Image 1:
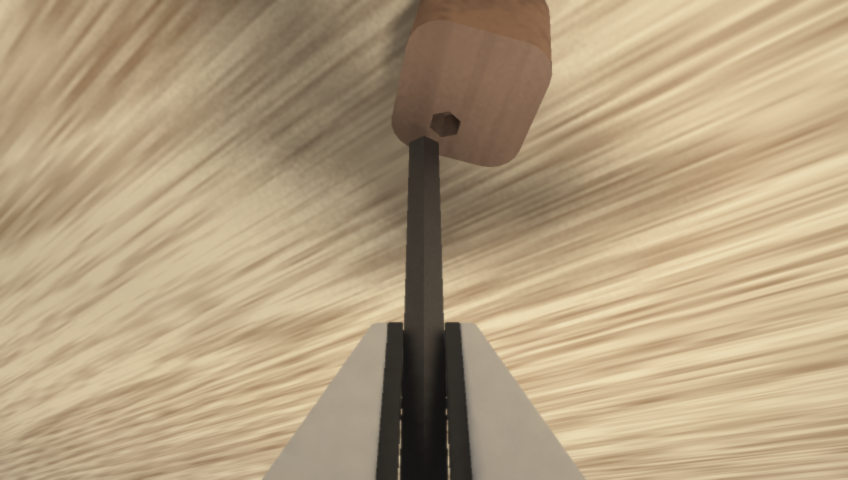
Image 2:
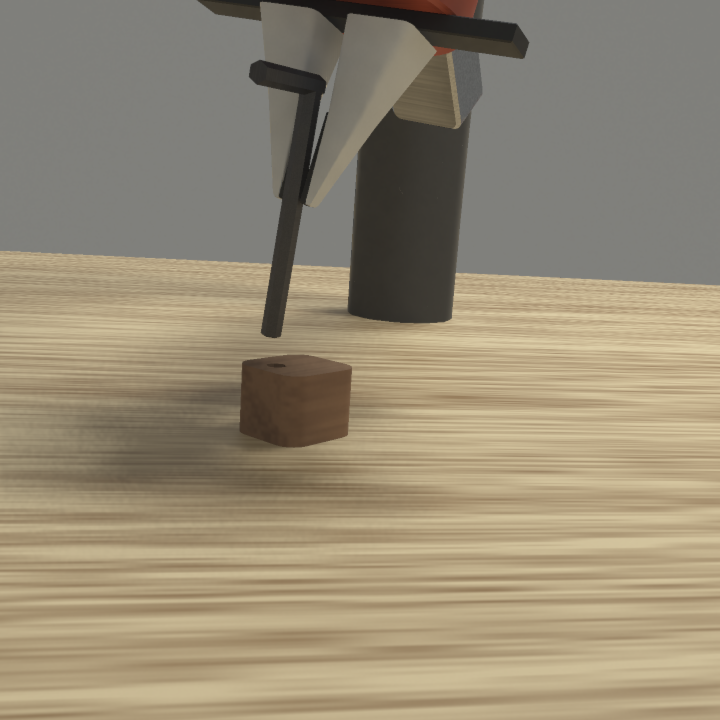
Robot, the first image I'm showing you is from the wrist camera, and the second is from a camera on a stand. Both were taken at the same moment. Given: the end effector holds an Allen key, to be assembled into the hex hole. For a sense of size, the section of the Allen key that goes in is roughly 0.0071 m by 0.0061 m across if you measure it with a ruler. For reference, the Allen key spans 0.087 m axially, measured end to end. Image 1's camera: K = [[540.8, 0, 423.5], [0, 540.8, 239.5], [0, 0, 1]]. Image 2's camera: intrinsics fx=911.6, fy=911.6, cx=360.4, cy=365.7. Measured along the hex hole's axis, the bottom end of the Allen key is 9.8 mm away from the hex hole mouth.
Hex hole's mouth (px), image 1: [445, 124]
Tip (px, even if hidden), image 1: [423, 147]
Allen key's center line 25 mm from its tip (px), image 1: [423, 234]
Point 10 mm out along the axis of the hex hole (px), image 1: [440, 152]
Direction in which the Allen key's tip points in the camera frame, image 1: [0.00, -0.74, 0.67]
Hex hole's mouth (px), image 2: [276, 365]
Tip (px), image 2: [270, 335]
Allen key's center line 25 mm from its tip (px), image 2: [282, 264]
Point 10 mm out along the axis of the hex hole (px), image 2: [277, 336]
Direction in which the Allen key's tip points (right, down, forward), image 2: [-0.18, 0.95, 0.26]
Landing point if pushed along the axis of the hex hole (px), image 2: [269, 363]
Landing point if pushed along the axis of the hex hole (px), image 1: [429, 120]

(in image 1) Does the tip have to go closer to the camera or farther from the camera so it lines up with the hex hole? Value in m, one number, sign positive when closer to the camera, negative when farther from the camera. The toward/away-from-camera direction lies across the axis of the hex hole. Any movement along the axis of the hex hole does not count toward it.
-0.0003

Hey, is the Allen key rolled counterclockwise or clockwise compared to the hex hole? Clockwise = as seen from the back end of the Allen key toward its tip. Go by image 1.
Counterclockwise

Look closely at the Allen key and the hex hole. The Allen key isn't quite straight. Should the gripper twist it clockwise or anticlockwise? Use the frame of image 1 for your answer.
clockwise

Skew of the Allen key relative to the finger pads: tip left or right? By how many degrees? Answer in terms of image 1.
0°

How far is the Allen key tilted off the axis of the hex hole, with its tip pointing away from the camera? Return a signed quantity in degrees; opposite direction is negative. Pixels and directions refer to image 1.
1

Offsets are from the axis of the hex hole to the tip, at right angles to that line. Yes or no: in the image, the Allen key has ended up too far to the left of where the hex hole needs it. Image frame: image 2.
Yes

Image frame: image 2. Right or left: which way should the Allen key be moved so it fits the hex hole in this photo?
right
